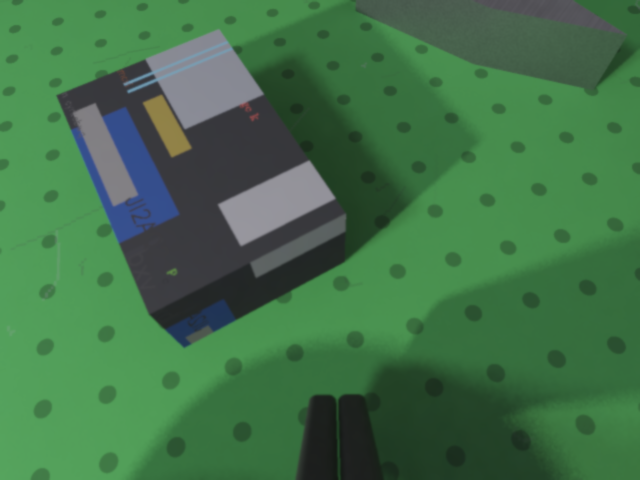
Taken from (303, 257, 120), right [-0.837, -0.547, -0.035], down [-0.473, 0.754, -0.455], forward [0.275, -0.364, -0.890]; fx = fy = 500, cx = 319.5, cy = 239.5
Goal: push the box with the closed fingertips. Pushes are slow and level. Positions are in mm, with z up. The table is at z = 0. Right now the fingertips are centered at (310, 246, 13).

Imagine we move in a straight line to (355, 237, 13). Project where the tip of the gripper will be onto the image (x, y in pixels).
(196, 279)

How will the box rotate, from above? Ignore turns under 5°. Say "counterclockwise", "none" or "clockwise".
clockwise

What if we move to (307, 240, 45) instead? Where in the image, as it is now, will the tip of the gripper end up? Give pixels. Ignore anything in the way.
(376, 376)
